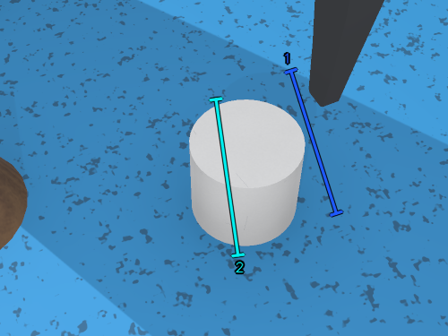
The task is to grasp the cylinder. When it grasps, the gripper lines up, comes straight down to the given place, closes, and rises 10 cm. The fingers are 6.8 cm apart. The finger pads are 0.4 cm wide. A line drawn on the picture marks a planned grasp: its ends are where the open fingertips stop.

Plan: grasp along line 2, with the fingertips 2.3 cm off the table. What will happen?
It's held firmly, and lifts cleanly.
